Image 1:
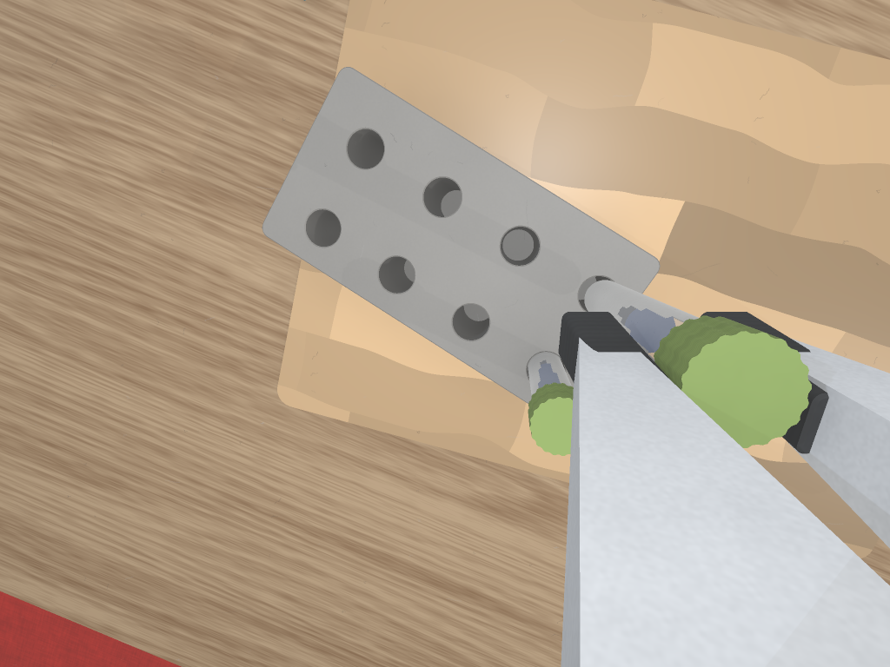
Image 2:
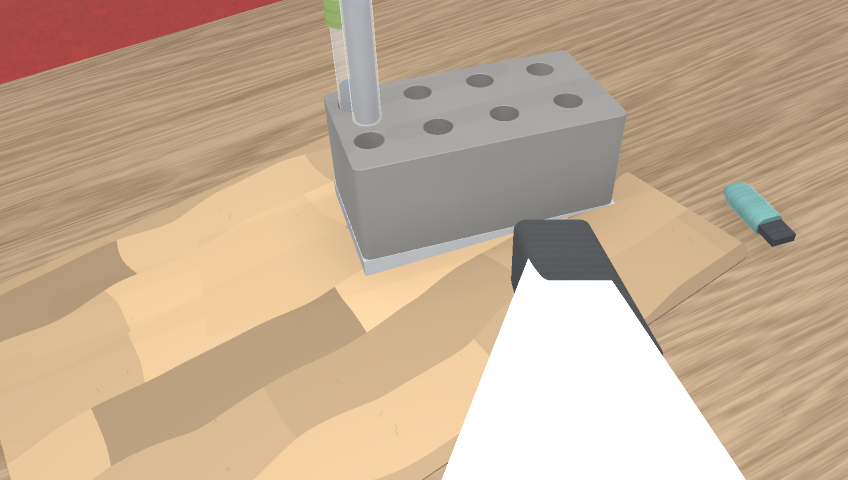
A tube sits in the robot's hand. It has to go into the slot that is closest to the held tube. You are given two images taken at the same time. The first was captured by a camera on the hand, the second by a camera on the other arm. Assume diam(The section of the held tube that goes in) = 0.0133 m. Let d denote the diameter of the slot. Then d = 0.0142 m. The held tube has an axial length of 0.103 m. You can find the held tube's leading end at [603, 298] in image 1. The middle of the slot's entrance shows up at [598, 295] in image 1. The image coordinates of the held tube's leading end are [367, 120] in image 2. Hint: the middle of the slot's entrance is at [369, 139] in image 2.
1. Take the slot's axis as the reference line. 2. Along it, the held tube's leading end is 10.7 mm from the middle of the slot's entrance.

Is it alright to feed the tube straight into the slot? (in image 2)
Yes. It's lined up and straight, so guide it straight in.
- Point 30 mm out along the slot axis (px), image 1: [615, 306]
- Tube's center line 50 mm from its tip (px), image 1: [641, 323]
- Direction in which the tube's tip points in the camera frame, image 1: [0.14, -0.17, 0.97]
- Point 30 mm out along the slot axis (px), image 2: [363, 82]
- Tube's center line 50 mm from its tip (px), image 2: [357, 16]
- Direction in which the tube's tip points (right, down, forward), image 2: [0.03, 0.75, 0.66]
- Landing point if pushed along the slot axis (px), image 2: [369, 139]
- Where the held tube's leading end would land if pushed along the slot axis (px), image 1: [598, 295]
